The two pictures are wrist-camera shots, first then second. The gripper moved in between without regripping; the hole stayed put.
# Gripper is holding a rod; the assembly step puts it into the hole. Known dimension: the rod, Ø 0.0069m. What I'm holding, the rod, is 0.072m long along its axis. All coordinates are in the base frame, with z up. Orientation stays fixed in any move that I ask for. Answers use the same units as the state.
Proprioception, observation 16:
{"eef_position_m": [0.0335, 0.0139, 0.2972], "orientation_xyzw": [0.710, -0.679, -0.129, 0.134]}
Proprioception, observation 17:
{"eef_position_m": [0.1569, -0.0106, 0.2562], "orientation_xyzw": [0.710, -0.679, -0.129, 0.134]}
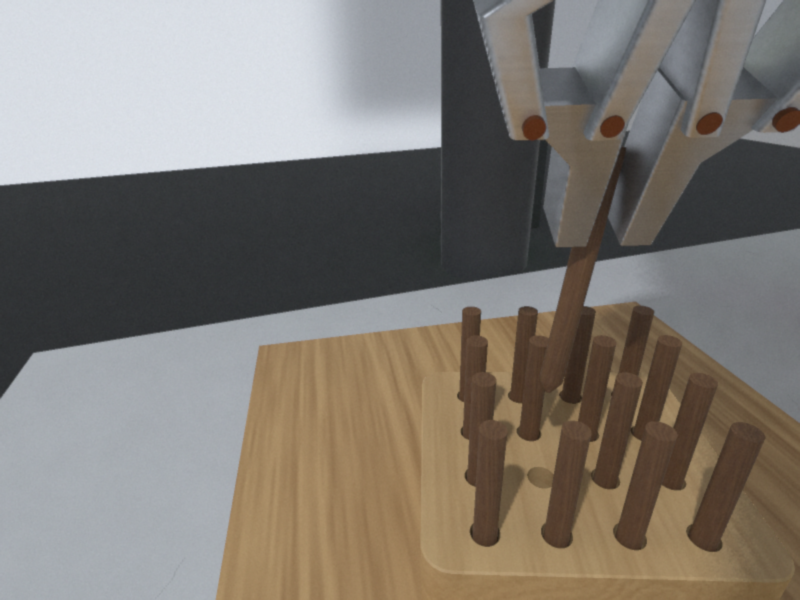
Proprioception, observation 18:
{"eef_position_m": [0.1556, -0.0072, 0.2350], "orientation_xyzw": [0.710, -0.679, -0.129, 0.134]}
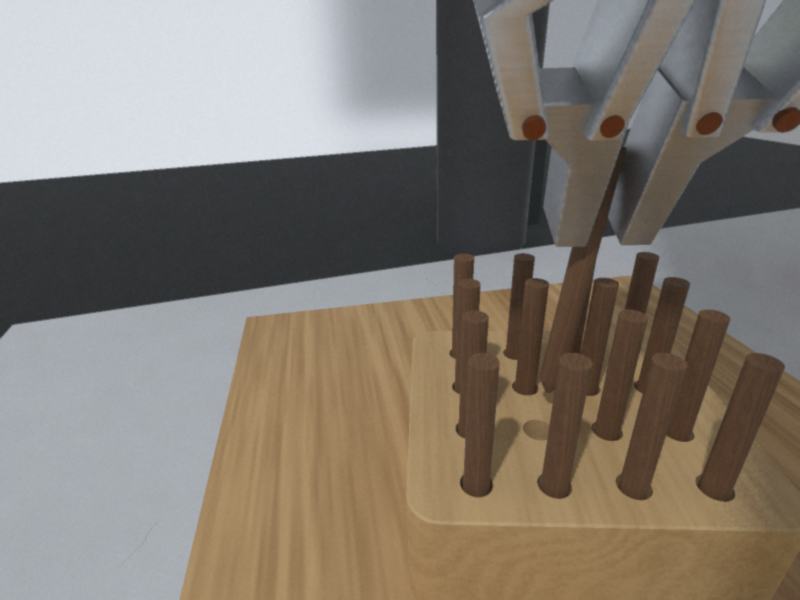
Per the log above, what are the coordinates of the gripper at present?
[0.1556, -0.0072, 0.2350]
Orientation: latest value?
[0.710, -0.679, -0.129, 0.134]
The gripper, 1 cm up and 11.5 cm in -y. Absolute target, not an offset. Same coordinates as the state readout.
[0.1556, -0.1222, 0.2450]
